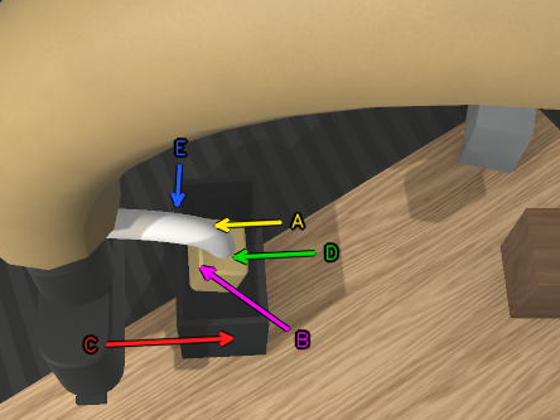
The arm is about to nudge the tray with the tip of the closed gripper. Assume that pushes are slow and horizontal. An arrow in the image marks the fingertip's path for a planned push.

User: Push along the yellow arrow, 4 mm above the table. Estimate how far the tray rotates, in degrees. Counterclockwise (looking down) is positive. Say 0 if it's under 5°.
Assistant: 33
